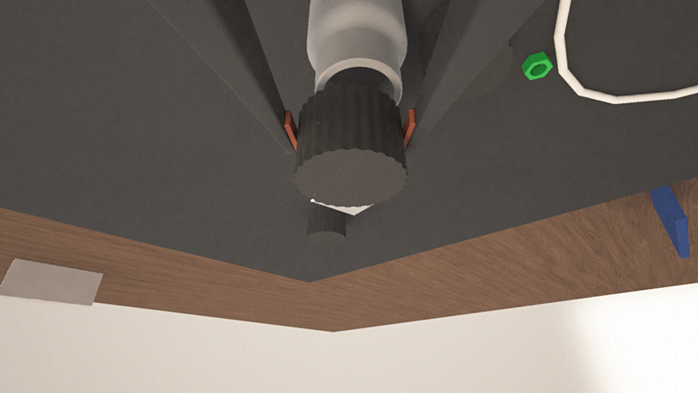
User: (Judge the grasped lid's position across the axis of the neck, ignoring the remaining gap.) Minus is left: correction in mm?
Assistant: 3.8 mm
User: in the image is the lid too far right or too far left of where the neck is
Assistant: too far left
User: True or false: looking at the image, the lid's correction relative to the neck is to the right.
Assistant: True
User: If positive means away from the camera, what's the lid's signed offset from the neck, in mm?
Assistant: +4.3 mm
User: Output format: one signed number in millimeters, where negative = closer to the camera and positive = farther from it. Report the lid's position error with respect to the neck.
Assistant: 4.3
